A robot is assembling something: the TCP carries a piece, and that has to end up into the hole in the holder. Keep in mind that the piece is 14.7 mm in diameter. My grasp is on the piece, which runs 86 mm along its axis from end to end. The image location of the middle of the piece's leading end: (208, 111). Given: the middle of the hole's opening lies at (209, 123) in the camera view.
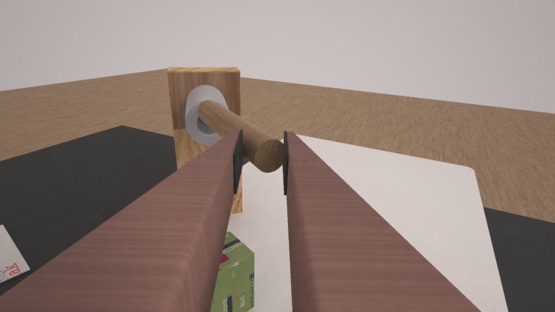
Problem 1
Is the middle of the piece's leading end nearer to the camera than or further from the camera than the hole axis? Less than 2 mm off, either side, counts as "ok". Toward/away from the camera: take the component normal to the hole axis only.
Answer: Nearer
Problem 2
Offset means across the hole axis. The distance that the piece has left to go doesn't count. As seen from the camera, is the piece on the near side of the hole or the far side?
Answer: near
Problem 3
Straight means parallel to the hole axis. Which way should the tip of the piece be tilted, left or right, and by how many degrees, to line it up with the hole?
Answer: Right, 15 degrees
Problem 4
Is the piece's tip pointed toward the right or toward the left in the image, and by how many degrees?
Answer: Toward the left, 15°
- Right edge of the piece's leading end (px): (219, 109)
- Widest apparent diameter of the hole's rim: 24 px
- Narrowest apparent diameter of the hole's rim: 23 px
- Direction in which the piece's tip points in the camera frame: [-0.49, -0.33, 0.81]
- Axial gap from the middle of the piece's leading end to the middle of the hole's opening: 1.52 cm
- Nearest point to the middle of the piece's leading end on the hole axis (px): (210, 130)
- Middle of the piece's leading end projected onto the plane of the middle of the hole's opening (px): (207, 105)
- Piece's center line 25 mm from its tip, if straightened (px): (210, 122)
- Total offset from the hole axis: 1.28 cm
